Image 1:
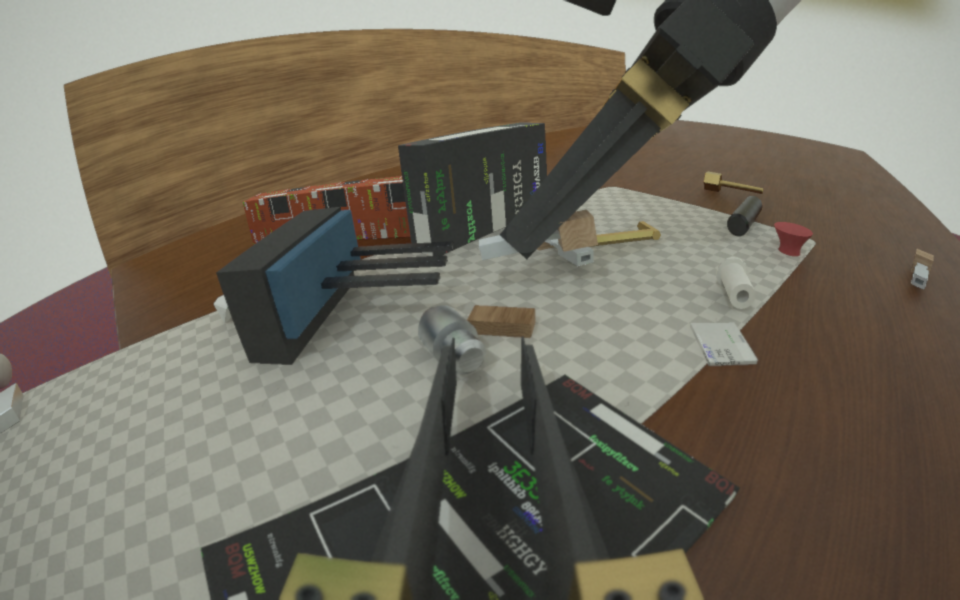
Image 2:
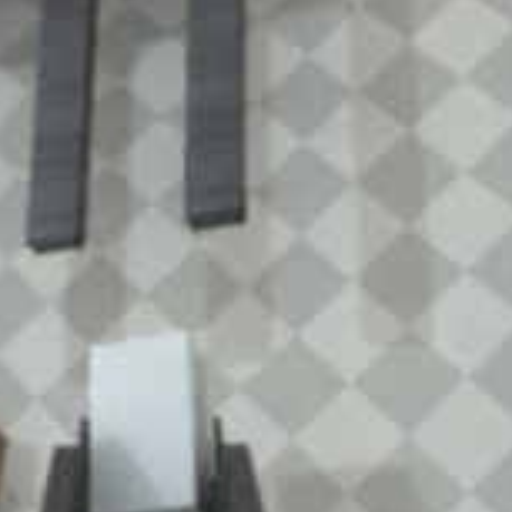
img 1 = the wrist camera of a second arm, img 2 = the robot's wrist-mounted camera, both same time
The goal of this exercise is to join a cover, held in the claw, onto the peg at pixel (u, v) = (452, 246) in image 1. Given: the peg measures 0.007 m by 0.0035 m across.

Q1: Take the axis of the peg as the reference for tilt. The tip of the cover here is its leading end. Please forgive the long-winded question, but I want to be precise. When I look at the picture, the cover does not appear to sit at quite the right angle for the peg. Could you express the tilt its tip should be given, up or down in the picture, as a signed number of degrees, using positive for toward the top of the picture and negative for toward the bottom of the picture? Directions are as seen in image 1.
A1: +10°
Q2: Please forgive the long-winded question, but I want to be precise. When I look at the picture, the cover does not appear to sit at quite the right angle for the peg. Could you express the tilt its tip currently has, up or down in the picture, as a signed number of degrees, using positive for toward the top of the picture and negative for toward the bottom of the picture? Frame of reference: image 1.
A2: -10°
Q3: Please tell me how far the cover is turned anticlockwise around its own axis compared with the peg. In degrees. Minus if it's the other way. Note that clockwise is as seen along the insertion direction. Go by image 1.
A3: -4
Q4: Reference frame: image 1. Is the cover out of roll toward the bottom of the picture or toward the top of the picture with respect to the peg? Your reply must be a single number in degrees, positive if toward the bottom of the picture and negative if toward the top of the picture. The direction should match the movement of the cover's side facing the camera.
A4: -4
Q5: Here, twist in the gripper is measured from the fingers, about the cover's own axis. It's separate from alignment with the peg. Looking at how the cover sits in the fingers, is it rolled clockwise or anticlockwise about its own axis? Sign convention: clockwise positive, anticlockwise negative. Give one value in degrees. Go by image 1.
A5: -15
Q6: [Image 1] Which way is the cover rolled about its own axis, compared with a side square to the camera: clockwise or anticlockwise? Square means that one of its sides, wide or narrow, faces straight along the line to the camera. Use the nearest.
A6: Anticlockwise
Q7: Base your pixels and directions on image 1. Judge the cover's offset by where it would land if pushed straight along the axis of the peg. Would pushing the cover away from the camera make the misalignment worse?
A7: No
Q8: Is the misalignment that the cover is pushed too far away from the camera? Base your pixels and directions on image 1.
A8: No
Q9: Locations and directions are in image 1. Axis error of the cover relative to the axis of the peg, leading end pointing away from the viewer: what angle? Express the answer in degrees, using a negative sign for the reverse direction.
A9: -2
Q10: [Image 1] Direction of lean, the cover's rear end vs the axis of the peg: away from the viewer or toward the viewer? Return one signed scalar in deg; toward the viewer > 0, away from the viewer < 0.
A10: -2
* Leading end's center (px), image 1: (480, 249)
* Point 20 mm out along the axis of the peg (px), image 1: (488, 244)
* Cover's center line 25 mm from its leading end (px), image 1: (526, 240)
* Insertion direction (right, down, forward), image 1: [-0.99, 0.03, 0.12]
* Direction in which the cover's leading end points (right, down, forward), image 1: [-0.97, 0.20, 0.11]
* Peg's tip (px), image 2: (215, 224)
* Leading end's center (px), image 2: (149, 356)
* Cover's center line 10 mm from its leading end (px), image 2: (150, 429)
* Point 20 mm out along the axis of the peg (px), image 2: (214, 376)
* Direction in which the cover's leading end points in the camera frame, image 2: [0.00, -0.81, 0.58]
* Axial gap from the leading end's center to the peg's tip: 16.6 mm
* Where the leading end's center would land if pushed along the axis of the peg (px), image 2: (152, 233)
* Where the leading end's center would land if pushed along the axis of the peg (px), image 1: (450, 251)
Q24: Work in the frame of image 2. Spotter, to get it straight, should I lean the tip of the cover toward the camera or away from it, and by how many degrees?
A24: Toward the camera, 10°
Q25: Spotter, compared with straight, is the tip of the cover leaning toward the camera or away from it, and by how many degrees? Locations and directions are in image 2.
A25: Away from the camera, 10°
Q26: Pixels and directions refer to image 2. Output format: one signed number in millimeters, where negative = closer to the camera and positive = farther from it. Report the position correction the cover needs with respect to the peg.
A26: -2.5
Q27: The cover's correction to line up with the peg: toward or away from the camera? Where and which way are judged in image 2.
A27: Toward
